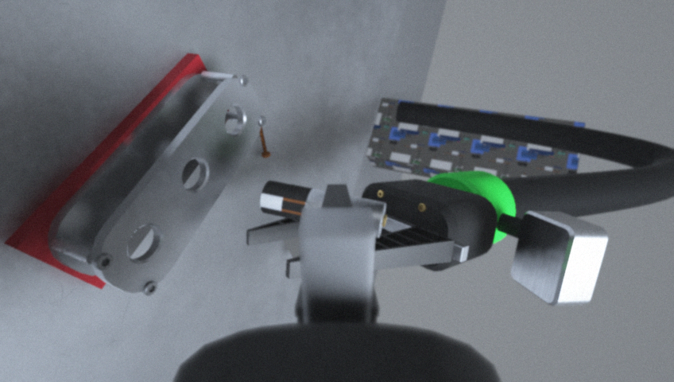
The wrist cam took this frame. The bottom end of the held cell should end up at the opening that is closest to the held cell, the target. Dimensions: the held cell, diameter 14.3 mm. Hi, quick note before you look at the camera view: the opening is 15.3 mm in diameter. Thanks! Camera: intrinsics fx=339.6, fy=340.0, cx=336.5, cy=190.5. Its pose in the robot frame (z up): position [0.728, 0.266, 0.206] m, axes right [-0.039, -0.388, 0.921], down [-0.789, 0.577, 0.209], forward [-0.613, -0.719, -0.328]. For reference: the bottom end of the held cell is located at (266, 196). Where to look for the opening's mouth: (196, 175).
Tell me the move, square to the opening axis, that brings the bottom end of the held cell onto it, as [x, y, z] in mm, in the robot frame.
[0.7, -1.6, 0.0]

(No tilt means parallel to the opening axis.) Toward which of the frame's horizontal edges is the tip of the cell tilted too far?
Toward the bottom edge

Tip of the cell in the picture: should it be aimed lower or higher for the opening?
higher

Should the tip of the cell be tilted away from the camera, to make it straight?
Yes

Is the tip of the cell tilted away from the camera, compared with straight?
No

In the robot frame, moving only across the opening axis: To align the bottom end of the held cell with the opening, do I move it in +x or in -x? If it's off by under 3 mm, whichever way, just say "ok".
ok

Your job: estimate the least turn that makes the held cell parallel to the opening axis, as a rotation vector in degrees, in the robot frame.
[-7, 4, 0]

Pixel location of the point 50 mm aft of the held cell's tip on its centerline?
(382, 220)

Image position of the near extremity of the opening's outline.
(184, 171)

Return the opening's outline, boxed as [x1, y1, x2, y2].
[183, 158, 207, 191]

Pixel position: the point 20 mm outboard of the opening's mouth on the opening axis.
(231, 183)

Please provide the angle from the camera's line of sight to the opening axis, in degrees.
48°

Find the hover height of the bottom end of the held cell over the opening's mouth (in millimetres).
39.6 mm

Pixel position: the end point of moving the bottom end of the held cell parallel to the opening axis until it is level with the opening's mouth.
(194, 178)
